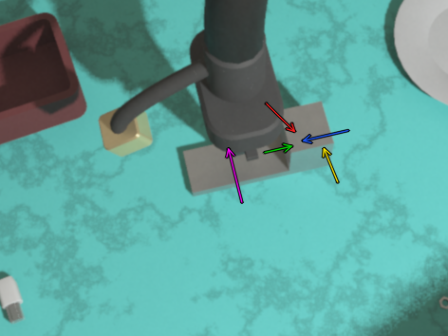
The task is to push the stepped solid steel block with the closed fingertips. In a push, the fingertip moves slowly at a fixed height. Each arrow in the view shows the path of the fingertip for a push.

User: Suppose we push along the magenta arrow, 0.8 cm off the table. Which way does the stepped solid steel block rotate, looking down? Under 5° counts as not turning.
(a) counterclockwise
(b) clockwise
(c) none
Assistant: b
